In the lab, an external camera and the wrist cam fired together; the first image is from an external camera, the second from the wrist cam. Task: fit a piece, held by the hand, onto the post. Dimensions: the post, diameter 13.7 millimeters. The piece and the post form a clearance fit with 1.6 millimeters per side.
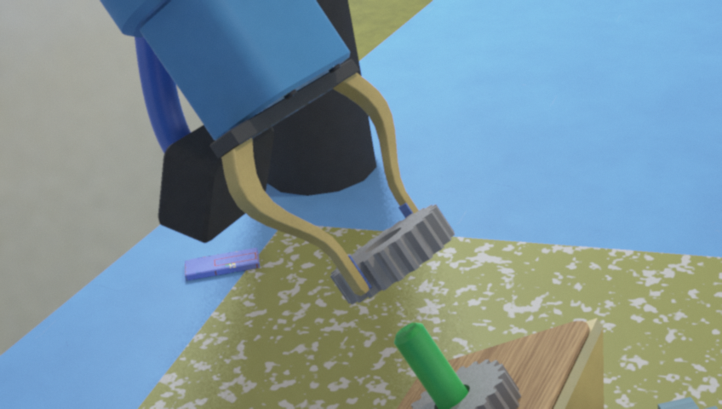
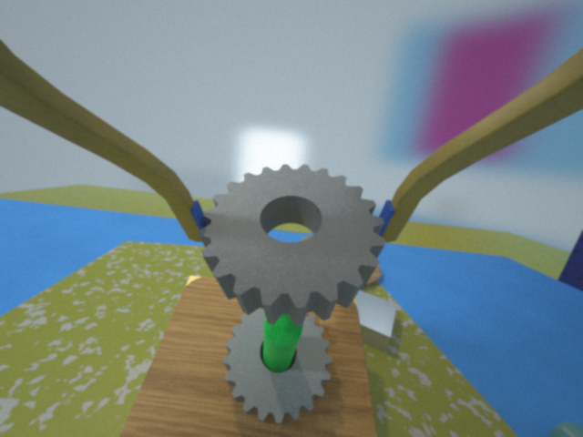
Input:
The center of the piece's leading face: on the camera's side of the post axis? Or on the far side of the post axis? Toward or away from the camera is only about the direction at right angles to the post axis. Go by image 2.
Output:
far side

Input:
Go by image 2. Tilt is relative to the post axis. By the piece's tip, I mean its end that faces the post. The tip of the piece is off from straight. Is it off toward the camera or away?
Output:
away

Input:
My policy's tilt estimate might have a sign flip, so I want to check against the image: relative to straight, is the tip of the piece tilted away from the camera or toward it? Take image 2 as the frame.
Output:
The tip is tilted away from the camera.

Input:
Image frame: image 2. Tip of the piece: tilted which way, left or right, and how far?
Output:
4.7° to the right

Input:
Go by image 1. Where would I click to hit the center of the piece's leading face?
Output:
[401, 267]

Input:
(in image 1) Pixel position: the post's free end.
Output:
[405, 329]

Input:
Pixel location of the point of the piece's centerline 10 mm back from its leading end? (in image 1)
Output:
[387, 246]

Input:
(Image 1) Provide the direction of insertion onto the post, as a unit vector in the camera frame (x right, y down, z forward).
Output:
[0.55, 0.81, 0.19]

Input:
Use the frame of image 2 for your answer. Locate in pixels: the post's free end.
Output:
[283, 322]

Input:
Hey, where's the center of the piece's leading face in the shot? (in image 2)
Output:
[290, 243]

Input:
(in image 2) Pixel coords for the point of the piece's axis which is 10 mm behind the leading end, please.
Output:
[290, 223]

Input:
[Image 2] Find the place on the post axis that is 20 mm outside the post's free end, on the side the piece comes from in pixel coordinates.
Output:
[288, 296]

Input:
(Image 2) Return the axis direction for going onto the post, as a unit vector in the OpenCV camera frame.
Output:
[-0.07, 0.70, 0.71]

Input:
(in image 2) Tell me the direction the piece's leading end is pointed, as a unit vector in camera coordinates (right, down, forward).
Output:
[0.03, 0.65, 0.76]

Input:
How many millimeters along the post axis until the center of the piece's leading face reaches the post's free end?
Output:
24.7 mm

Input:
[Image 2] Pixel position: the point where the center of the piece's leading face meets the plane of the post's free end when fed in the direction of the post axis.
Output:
[285, 283]

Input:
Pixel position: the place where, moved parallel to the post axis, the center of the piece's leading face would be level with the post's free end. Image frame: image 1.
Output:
[435, 318]

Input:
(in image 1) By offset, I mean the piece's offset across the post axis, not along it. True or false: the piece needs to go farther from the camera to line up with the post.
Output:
True
